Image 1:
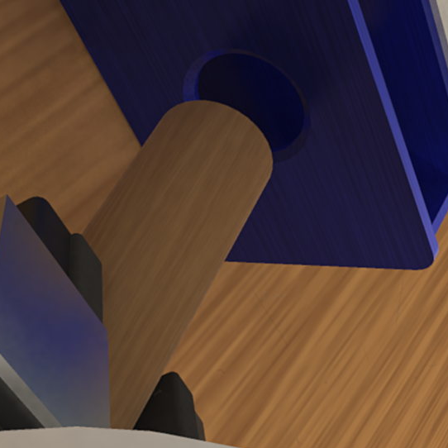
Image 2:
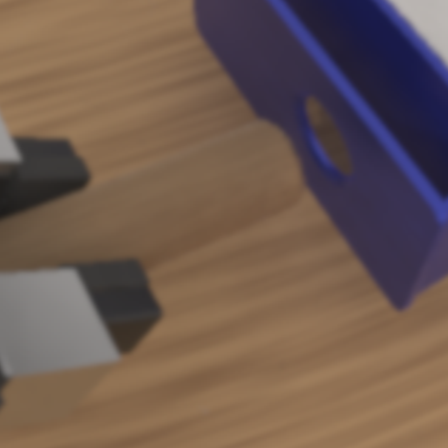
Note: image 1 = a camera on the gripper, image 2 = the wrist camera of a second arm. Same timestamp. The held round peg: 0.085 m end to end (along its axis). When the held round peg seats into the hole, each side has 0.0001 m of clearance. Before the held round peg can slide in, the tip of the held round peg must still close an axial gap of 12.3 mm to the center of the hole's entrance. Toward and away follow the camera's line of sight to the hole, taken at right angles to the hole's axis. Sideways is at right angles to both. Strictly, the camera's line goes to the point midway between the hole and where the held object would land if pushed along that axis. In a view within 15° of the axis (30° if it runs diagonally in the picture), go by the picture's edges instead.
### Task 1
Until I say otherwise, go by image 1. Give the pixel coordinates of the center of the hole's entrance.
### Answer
(244, 109)

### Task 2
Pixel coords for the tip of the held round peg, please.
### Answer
(216, 146)

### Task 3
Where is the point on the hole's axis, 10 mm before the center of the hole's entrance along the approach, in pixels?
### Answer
(221, 139)

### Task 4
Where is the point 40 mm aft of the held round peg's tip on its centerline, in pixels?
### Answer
(130, 285)

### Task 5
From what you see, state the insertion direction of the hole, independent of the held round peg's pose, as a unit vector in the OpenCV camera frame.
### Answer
[0.55, -0.73, 0.40]

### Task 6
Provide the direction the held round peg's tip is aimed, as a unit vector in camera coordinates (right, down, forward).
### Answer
[0.48, -0.73, 0.49]

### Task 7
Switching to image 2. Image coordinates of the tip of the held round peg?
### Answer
(283, 160)

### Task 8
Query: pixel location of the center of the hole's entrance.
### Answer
(322, 140)

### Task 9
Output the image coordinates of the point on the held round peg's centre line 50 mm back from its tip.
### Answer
(110, 232)

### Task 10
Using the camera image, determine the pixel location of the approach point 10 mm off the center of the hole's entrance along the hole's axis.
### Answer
(290, 156)

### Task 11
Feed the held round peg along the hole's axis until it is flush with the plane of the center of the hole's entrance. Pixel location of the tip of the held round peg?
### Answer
(322, 140)

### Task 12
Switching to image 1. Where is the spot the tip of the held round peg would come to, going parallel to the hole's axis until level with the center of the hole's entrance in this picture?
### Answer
(244, 109)

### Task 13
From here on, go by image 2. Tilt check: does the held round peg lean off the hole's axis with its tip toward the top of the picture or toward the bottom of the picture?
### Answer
down

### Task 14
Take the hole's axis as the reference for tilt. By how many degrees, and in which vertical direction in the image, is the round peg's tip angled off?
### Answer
3° down
